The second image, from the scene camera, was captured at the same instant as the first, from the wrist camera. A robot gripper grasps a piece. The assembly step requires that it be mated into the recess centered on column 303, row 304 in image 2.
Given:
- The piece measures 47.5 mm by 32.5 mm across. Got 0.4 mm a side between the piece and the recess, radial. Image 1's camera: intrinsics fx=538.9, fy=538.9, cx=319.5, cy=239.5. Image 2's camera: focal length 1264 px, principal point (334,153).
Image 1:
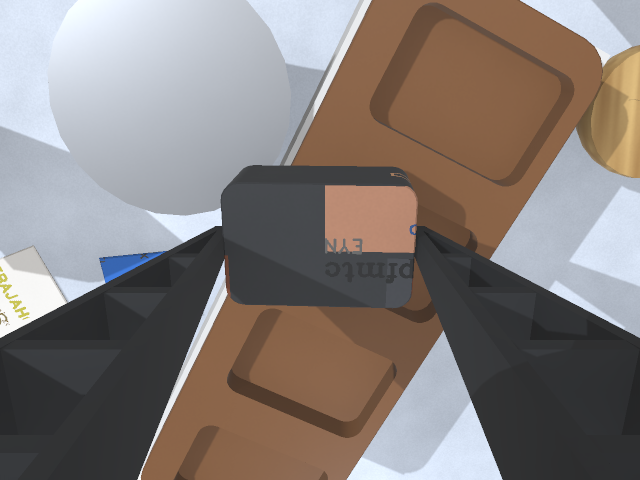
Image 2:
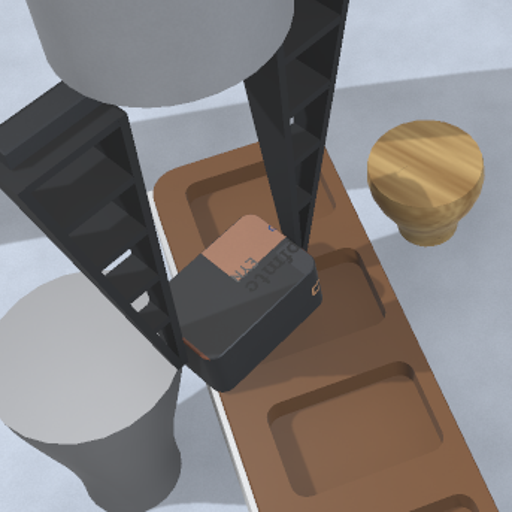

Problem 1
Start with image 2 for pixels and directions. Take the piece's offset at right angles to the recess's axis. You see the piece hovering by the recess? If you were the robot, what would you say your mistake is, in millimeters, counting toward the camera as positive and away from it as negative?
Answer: +2.6 mm
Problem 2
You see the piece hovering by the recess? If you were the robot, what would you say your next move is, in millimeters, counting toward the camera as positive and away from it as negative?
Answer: -2.6 mm
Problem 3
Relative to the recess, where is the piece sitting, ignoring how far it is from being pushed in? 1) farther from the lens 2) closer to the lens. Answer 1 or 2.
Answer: 2
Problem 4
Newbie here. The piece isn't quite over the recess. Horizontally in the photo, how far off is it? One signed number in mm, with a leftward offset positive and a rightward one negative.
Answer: +20.4 mm
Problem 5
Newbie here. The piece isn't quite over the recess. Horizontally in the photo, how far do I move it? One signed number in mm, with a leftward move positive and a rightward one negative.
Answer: -20.4 mm
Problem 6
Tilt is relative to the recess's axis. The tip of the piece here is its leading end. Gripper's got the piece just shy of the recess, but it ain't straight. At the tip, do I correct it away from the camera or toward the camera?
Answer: Toward
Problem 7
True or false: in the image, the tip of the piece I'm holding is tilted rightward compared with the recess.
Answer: True
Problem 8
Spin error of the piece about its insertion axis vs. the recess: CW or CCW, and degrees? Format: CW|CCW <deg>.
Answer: CCW 26.7
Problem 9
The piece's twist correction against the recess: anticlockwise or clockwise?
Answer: The twist correction is clockwise.
